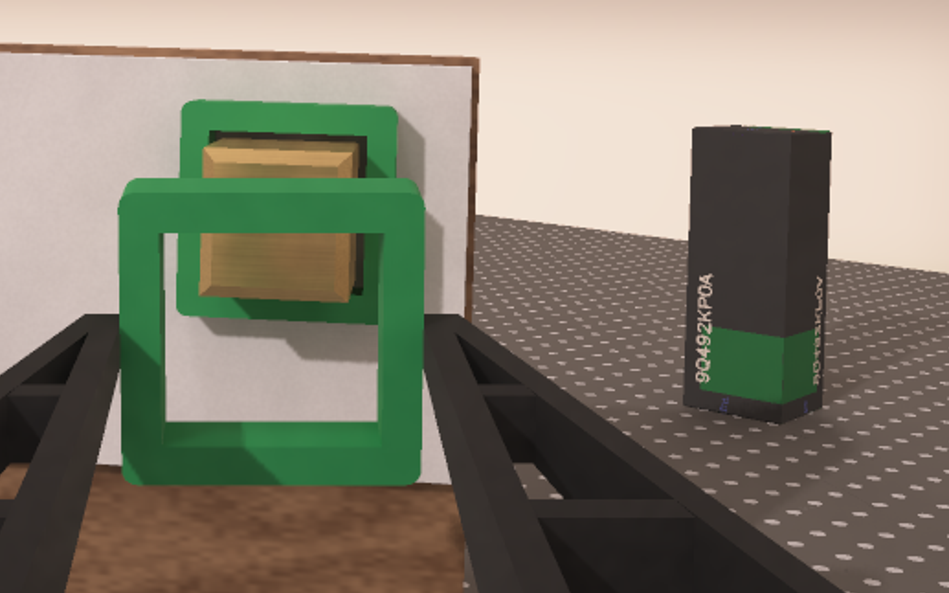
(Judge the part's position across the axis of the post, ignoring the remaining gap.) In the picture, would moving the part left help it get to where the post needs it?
Yes
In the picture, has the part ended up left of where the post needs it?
No
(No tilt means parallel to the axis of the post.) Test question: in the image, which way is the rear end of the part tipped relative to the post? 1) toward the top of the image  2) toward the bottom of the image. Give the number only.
2
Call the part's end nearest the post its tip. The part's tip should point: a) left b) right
b
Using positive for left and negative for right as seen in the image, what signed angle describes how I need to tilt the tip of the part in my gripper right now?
-6°
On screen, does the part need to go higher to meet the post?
Yes
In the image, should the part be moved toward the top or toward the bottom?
Top
